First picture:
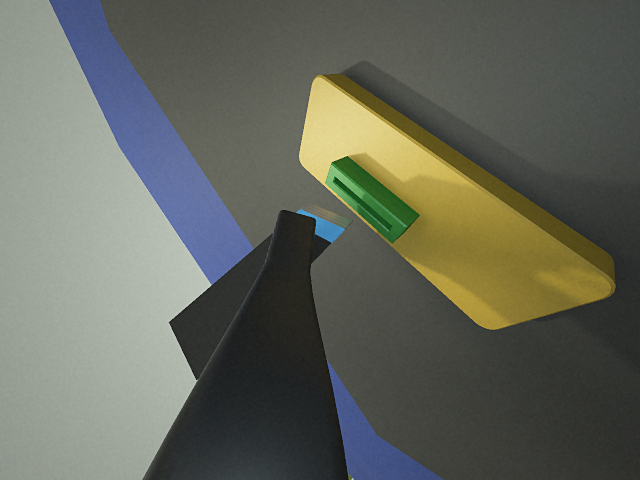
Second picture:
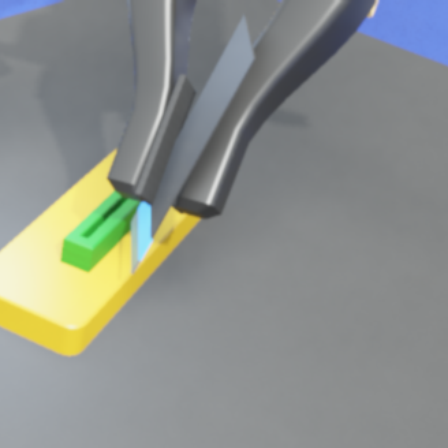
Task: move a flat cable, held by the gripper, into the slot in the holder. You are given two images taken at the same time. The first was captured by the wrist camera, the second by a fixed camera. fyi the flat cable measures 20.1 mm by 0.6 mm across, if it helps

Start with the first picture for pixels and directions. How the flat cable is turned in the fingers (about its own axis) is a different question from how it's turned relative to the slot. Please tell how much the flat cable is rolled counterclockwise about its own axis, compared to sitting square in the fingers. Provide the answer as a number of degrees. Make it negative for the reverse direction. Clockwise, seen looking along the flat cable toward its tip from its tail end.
+28
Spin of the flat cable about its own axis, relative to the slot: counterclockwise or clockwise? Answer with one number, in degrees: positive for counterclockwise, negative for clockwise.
+26
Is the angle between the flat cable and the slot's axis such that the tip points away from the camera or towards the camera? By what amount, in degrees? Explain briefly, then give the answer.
If it were straight, the flat cable would be seen about 52° from end-on
It's seen about 62° from end-on
Its tail end leans 62 - 52 = 10° away from the camera, so its tip points towards the camera
Answer: 10 degrees towards
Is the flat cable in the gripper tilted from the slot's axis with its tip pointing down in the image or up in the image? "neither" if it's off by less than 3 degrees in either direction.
up
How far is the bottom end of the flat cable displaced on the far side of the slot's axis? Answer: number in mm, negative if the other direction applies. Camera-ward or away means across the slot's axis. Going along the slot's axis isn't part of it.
+13.6
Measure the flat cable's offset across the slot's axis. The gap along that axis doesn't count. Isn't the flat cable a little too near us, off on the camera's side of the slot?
No
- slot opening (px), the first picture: [360, 203]
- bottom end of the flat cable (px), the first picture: [328, 211]
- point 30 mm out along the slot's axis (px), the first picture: [271, 258]
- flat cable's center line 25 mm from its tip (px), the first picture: [271, 264]
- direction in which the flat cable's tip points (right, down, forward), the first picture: [0.66, -0.65, 0.38]
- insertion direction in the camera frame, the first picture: [0.69, -0.46, 0.56]
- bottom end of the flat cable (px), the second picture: [132, 247]
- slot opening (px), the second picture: [105, 216]
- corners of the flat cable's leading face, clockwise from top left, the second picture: [131, 222], [133, 223], [133, 273], [130, 272]
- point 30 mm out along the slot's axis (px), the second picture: [124, 102]
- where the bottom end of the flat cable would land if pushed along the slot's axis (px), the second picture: [132, 248]
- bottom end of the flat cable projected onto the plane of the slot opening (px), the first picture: [329, 210]
